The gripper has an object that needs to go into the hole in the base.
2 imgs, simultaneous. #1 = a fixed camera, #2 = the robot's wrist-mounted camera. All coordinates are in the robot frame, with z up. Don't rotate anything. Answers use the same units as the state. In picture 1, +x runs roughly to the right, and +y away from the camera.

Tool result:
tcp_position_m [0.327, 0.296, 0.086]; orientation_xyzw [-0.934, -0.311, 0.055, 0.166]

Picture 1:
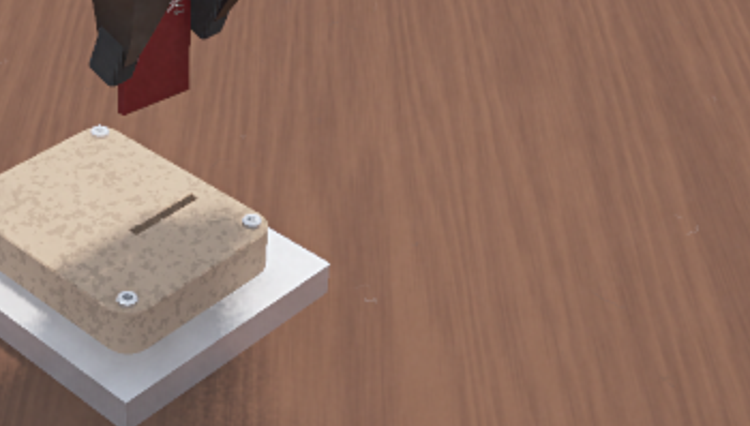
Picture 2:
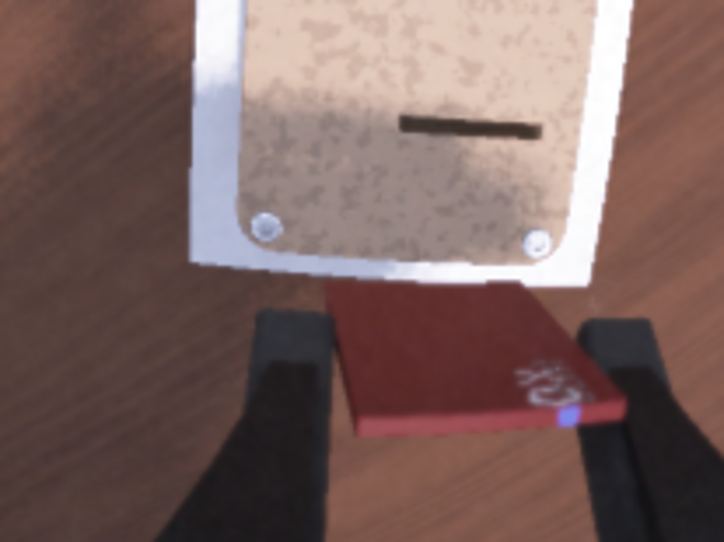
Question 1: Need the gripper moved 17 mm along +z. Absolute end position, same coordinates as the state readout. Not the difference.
[0.327, 0.296, 0.103]
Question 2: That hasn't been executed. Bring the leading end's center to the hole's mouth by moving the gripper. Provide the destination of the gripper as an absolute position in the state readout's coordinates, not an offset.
[0.332, 0.308, 0.040]
